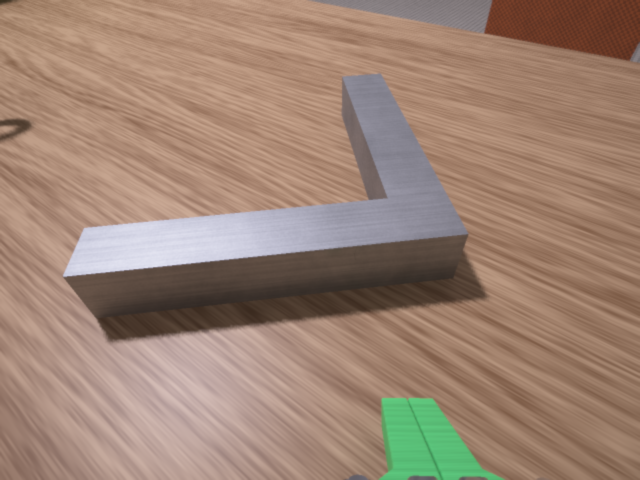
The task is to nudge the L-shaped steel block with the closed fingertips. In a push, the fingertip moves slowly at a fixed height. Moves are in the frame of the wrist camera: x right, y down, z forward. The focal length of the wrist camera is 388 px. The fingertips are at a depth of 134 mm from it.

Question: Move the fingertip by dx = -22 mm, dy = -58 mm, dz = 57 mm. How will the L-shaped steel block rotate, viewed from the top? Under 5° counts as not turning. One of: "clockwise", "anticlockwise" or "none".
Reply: none

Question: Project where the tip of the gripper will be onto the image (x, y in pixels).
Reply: [337, 244]
